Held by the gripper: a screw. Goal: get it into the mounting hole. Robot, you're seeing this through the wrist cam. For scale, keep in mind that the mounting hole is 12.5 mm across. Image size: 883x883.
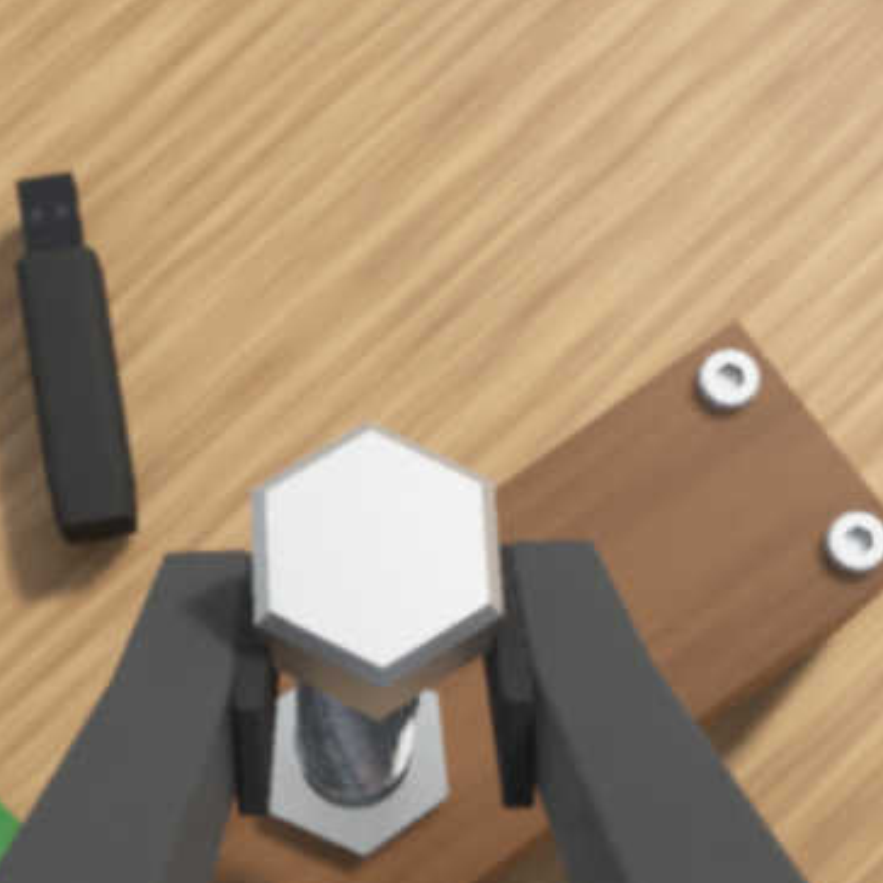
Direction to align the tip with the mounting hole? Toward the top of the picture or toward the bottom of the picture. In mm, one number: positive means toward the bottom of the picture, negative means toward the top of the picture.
-1.5
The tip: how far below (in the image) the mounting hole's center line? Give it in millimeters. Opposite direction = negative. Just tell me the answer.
1.5
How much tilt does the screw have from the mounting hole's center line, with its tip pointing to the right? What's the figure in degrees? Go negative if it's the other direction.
-2
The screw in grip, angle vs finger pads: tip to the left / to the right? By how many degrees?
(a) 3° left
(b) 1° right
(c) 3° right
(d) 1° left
a
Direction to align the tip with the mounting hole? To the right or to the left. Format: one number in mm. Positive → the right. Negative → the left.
0.1
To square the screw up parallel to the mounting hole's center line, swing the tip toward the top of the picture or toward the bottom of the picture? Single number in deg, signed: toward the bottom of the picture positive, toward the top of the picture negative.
-6
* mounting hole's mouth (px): (354, 753)
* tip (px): (351, 742)
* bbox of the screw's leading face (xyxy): [295, 688, 407, 797]
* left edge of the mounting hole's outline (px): (298, 753)
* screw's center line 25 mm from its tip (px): (359, 677)
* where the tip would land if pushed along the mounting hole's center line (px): (353, 767)
